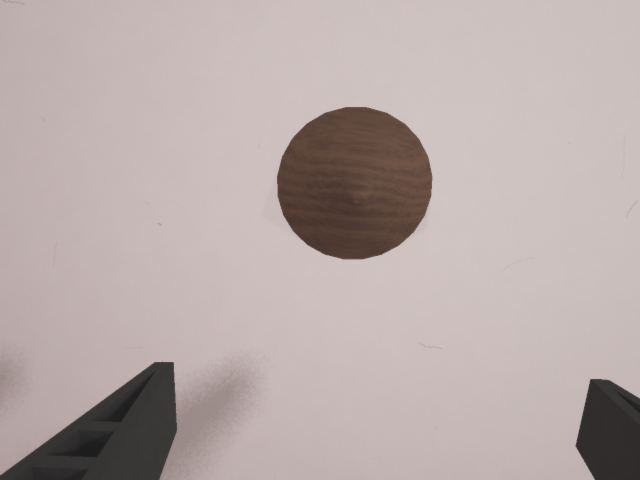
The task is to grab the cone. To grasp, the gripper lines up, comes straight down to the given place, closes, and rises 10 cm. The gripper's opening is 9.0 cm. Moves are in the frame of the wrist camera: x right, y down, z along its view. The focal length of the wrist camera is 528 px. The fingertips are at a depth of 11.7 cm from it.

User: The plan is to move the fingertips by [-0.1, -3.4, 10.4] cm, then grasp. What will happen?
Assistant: It slips out as the fingers close.

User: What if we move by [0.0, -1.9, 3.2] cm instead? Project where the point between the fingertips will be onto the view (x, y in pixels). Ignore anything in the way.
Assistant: [366, 301]

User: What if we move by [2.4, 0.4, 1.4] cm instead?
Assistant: [470, 403]

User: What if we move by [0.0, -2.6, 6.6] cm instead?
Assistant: [357, 270]

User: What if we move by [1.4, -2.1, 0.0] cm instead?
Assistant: [441, 307]

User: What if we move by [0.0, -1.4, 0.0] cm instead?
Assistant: [379, 340]

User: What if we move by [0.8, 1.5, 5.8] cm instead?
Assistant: [385, 394]

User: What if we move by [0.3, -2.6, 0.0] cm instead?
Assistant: [393, 286]
